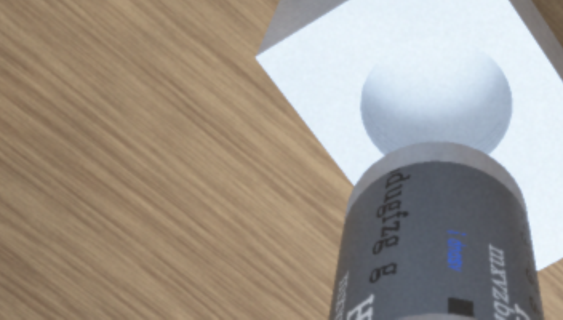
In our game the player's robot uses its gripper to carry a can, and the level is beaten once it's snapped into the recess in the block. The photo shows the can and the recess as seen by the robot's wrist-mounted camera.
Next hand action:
It's lined up and straight, so slide it straight in.
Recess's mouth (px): (436, 106)
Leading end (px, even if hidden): (436, 215)
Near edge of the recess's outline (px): (436, 36)
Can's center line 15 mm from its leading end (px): (436, 269)
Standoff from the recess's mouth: 40.2 mm
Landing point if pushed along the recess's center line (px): (436, 106)
